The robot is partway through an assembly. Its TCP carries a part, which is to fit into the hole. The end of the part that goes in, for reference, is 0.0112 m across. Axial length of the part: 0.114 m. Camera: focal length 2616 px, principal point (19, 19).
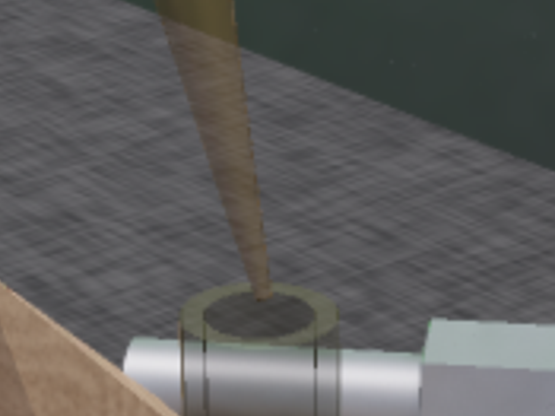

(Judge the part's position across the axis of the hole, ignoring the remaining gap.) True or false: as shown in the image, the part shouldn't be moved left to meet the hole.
False
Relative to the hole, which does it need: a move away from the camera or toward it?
away
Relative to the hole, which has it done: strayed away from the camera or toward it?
toward
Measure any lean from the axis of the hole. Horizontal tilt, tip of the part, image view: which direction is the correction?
Left
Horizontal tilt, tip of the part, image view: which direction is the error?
Right
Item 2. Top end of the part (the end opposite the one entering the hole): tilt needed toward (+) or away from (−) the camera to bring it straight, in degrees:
17.2°
